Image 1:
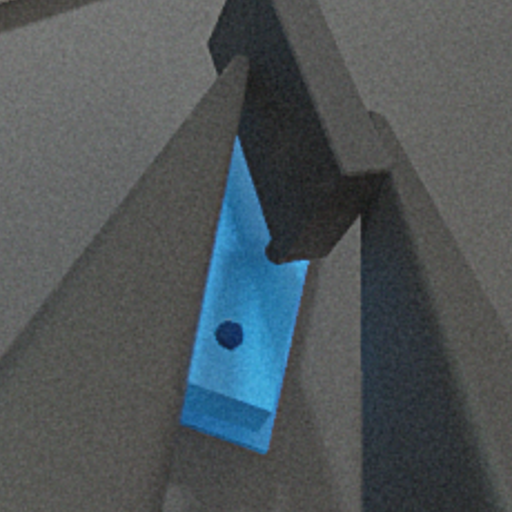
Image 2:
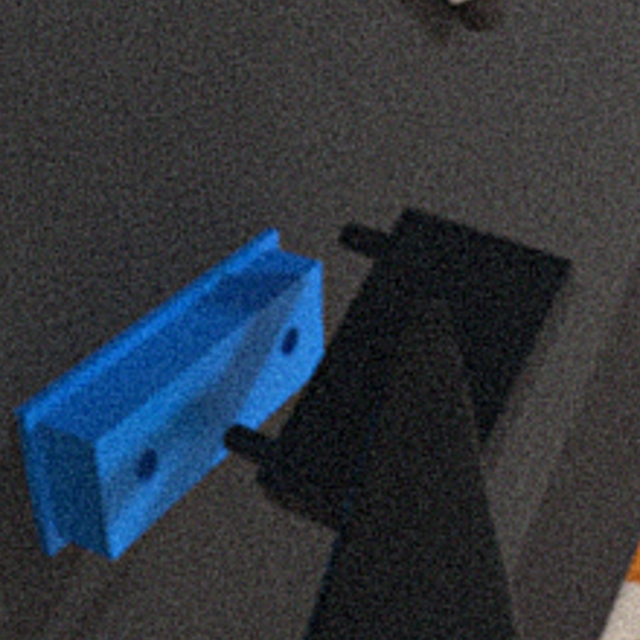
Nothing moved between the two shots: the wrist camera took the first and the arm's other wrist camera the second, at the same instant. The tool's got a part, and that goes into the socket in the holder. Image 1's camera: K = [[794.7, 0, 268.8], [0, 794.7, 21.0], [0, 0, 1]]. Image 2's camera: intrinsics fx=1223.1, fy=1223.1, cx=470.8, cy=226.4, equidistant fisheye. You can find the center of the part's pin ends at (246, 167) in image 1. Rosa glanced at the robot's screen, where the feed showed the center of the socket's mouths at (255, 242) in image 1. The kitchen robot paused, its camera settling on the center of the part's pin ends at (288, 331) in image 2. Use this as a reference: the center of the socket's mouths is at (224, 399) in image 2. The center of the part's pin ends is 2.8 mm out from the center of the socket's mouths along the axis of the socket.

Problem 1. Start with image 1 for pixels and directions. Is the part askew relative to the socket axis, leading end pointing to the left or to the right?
left
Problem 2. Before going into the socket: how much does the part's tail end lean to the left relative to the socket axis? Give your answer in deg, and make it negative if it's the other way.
-5
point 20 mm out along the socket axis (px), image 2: (358, 445)
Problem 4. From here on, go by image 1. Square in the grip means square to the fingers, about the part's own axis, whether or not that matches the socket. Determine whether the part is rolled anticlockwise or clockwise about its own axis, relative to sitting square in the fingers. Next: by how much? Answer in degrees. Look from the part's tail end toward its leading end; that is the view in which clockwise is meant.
anticlockwise, 32°
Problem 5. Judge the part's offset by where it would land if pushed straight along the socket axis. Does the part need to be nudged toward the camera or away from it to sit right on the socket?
Toward it
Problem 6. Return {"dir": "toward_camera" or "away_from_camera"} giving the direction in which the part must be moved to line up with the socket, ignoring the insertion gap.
{"dir": "toward_camera"}
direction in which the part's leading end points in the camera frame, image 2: [-0.91, -0.30, 0.30]
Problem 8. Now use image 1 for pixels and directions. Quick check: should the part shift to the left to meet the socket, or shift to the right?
It should shift to the right.
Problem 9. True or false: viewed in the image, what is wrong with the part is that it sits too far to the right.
False
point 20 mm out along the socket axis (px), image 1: (287, 173)
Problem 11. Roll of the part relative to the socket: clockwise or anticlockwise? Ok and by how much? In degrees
anticlockwise, 32°
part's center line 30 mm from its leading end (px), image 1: (309, 57)
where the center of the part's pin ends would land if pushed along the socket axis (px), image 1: (243, 176)
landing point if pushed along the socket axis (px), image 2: (270, 325)
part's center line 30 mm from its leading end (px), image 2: (493, 408)
